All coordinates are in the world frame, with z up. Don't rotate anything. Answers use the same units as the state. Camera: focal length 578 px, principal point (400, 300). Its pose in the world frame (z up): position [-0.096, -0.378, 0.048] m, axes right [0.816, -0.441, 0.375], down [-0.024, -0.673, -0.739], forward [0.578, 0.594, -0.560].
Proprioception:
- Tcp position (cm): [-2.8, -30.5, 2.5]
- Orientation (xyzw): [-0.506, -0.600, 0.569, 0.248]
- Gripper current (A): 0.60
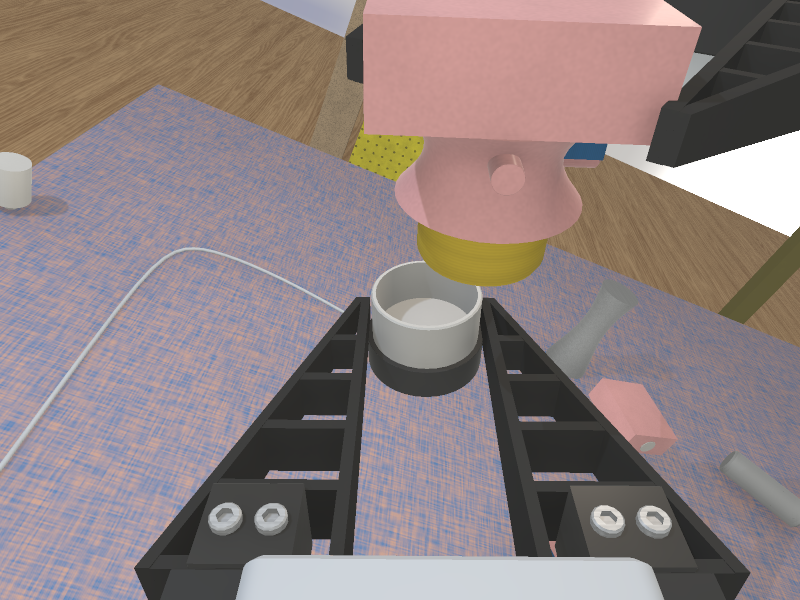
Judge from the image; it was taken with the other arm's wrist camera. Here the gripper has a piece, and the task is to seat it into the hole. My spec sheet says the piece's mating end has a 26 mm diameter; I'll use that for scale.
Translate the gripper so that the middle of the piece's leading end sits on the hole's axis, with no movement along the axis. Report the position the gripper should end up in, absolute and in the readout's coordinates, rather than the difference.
[-2.4, -27.9, 2.2]
